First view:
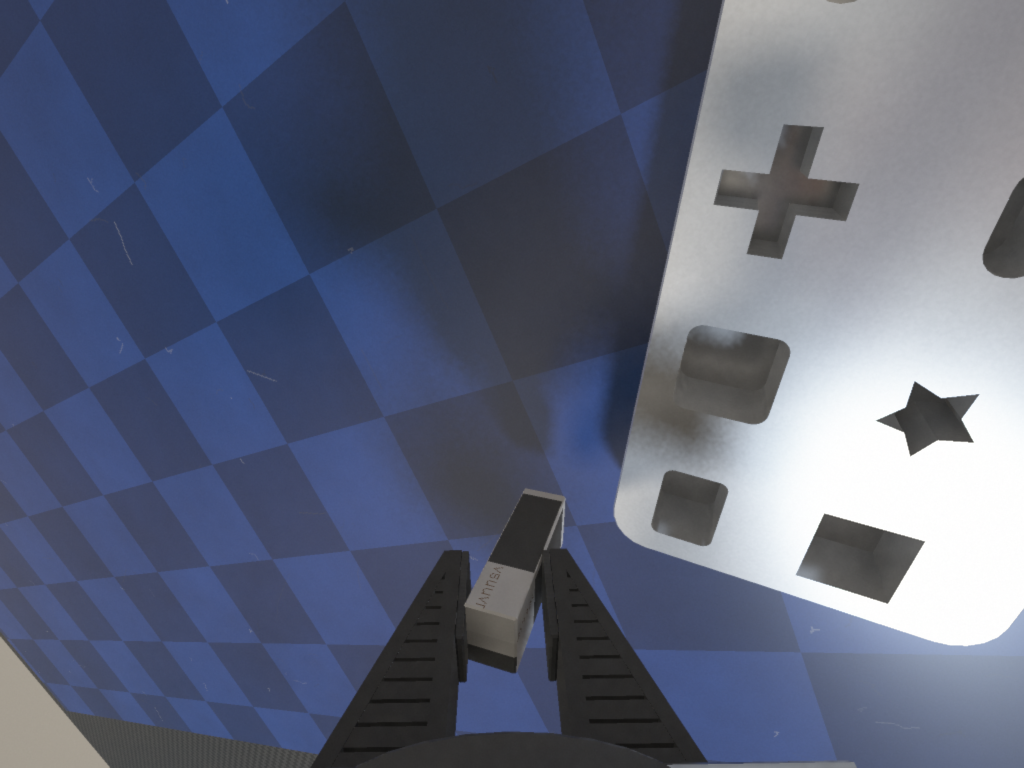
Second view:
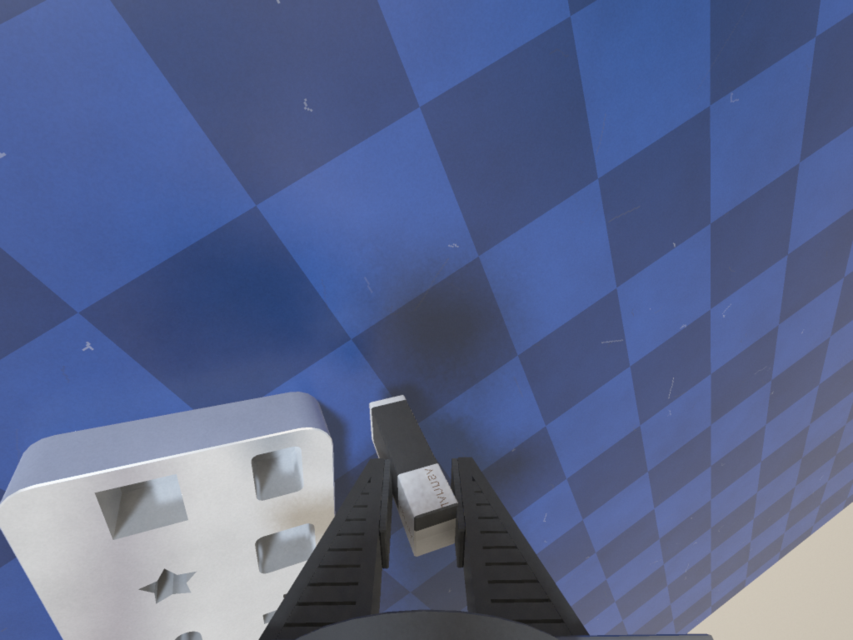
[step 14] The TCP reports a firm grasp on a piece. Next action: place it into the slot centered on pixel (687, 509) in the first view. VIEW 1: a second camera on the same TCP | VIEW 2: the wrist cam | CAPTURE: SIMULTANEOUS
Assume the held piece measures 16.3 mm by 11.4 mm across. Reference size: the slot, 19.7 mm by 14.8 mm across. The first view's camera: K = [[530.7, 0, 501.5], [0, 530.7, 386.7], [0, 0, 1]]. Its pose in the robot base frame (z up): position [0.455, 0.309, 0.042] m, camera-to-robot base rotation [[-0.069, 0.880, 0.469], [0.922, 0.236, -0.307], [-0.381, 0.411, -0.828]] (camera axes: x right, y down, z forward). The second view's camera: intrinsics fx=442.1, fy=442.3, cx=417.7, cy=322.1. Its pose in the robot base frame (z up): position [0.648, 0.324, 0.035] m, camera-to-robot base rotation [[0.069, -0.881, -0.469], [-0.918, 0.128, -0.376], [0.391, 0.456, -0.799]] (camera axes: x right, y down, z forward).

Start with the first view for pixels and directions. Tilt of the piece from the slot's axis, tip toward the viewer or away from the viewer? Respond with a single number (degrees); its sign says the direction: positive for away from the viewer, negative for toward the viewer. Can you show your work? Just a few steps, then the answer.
If it were straight, the piece would be seen about 43° from end-on
It's seen about 40° from end-on
Its back end leans 43 - 40 = 3° toward the viewer, so its tip points away from the viewer
So: 3

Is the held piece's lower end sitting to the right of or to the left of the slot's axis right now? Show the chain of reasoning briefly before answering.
Tip at (544, 515), slot at (687, 509)
Gap along the axis ≈ 1.7 mm
Pushed straight in, it lands at (545, 511)
Its miss has a component of 132.7 px to the left
Scale that way ≈ 3.97 px/mm
Offset = 132.7 / 3.97 = 33.4 mm
So: Left

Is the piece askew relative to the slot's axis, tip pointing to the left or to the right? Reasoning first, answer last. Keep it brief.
Tip at (544, 515)
30 mm back along its center line: (509, 595)
If it were straight, that would be at (502, 596)
The difference has a component of 6.8 px to the right
At about 4.42 px/mm, that's 6.8 / 4.42 = 1.5 mm
Its back end leans asin(1.5 / 30) = 3° that way, so its tip points to the left
So: Left

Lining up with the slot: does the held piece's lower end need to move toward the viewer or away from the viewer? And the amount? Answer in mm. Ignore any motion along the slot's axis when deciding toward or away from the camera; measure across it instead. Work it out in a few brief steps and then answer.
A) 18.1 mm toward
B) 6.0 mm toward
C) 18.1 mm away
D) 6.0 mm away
The first view: tip at (544, 515), slot at (687, 509)
The second view: tip at (387, 417), slot at (278, 474)
Let g be the gap along the axis, d the offset away from the first view's camera, and s the offset to the right in the first view
s ≈ -33.4 mm
In the first view it looks 9.9 mm out along the axis: 0.6 g + 0.78 d + 0.16 s = 9.9
In the second view it looks -7.8 mm out along the axis: 0.72 g - 0.69 d - 0.1 s = -7.8
Solving: g = 1.9 mm, d = 18.1 mm
So: A

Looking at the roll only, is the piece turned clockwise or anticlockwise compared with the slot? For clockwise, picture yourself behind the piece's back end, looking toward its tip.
Anticlockwise

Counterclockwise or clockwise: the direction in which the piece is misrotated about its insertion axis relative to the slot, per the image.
counterclockwise
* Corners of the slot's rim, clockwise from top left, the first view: (665, 467), (730, 485), (709, 548), (649, 529)
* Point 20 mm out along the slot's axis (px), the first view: (679, 565)
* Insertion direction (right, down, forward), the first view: [0.38, -0.41, 0.83]
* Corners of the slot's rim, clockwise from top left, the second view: (250, 456), (300, 444), (304, 489), (257, 502)
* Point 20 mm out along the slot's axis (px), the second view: (288, 526)
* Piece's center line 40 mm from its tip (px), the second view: (432, 522)
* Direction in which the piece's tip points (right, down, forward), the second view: [-0.34, -0.49, 0.80]
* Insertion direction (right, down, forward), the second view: [-0.39, -0.46, 0.80]
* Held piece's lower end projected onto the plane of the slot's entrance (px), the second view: (385, 413)
